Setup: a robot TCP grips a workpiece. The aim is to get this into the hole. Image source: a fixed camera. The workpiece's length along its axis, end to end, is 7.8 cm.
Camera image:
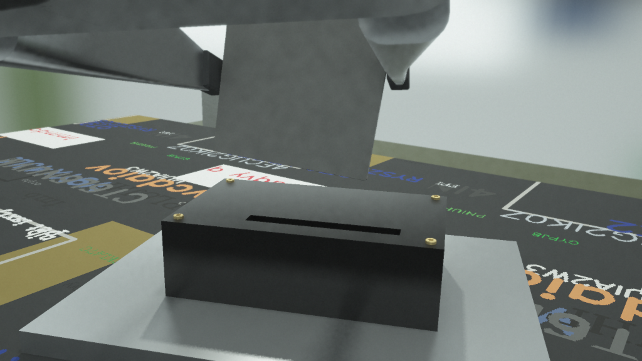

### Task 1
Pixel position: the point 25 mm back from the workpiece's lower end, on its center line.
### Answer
[298, 106]
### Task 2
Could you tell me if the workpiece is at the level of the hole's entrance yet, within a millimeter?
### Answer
no
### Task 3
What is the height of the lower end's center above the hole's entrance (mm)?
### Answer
25.7
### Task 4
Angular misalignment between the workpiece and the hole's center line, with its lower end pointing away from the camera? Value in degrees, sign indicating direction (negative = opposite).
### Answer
0
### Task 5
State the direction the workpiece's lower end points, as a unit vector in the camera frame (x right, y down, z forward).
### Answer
[-0.15, 0.95, 0.26]
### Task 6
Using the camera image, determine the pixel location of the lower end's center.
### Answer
[289, 164]
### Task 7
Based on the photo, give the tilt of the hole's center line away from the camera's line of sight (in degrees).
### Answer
70
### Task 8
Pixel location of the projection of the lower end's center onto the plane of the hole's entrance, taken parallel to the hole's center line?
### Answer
[289, 221]
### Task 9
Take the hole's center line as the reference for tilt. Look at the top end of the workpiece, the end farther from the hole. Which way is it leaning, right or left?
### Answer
Right
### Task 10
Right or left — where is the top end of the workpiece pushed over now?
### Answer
It is pushed over to the right.
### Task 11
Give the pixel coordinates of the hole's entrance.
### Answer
[321, 224]
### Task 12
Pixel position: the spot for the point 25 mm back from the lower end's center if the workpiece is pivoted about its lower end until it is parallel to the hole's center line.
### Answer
[290, 105]
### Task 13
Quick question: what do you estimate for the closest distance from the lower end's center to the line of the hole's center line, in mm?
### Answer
14.6
